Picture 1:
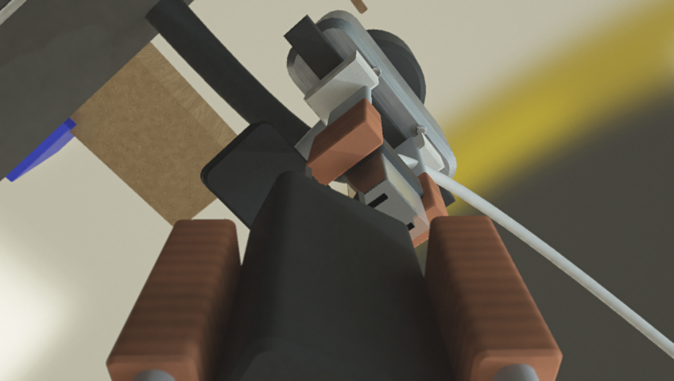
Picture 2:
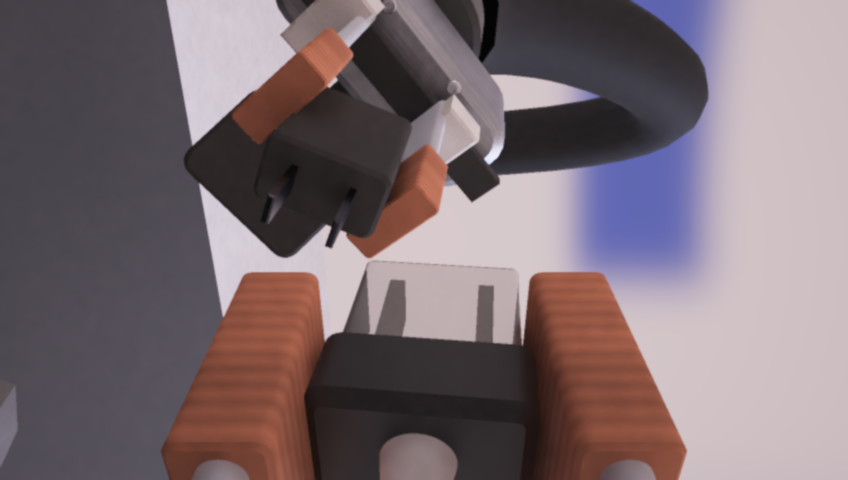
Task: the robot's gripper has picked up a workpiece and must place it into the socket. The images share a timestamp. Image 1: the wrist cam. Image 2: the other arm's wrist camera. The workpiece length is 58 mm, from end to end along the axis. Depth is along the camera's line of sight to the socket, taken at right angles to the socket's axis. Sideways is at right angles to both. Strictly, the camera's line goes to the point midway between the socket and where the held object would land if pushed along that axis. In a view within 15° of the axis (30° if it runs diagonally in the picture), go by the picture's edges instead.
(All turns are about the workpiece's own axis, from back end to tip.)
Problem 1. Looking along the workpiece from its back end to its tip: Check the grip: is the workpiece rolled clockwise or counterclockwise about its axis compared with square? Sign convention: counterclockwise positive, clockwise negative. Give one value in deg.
-29
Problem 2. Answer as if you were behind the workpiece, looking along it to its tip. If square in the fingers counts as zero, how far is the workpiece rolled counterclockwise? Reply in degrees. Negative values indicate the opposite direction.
-29
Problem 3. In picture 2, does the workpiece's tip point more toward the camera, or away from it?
toward
